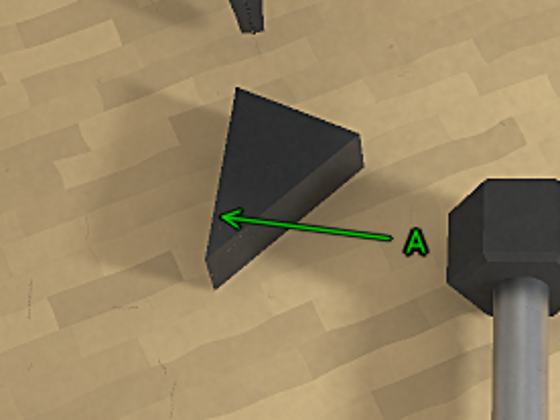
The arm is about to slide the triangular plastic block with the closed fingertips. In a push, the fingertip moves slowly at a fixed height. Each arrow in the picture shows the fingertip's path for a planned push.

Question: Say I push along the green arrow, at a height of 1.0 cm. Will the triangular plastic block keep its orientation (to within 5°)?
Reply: No.
